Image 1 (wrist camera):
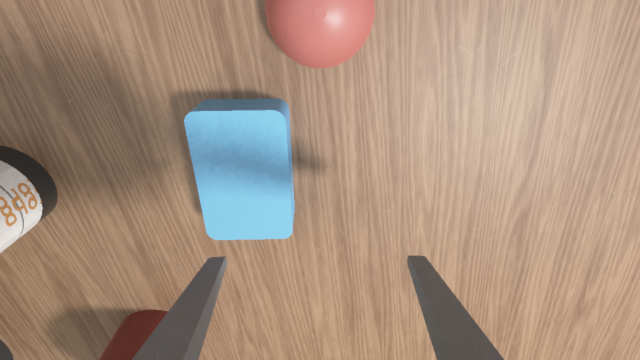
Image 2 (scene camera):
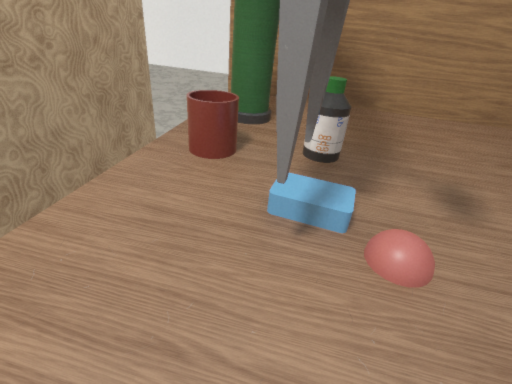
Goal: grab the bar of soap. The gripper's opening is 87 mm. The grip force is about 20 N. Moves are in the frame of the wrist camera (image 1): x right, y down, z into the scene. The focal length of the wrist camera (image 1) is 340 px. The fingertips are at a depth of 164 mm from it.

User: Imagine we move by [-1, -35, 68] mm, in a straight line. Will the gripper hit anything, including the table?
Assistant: Yes

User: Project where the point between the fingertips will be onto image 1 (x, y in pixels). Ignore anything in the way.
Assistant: [316, 184]

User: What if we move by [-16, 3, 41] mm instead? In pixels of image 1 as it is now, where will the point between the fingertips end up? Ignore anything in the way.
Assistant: [291, 248]

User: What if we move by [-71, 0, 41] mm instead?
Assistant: [199, 243]

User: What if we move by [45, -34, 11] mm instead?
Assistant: [405, 187]
